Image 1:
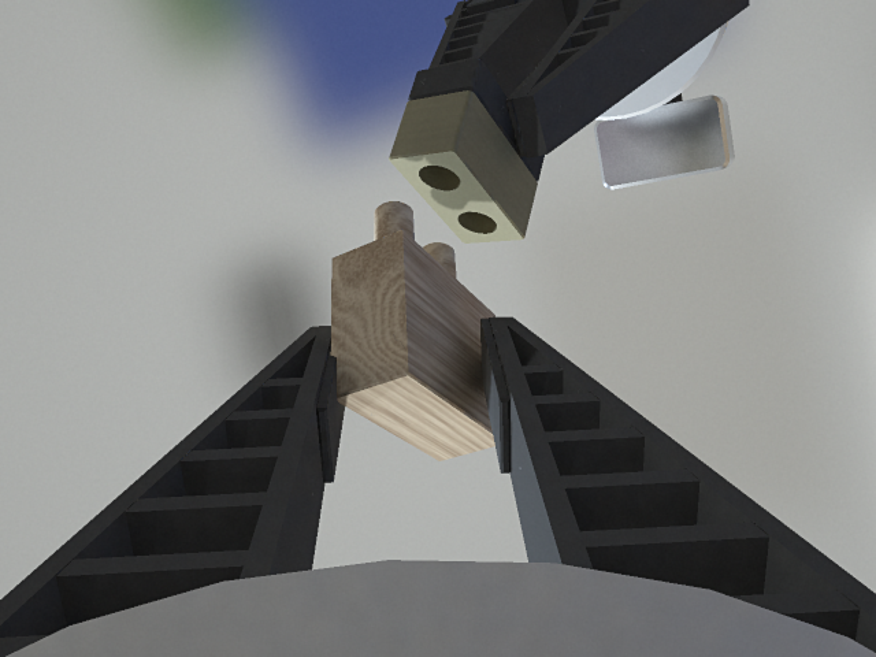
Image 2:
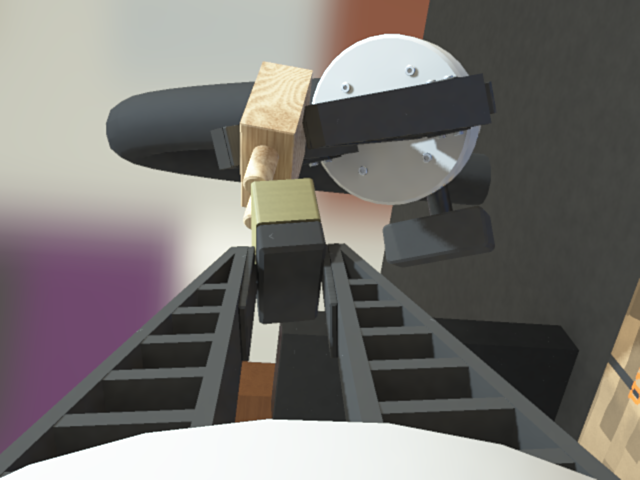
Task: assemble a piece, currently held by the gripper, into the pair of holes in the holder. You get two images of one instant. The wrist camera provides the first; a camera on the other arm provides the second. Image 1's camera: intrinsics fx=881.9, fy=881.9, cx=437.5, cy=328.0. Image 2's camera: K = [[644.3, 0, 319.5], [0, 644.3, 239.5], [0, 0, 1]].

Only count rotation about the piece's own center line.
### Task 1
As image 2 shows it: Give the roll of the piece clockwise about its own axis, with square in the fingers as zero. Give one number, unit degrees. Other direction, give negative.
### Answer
+30
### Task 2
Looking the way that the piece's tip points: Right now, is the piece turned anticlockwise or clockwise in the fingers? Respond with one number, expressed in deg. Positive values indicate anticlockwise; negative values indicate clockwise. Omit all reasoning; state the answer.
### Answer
+30
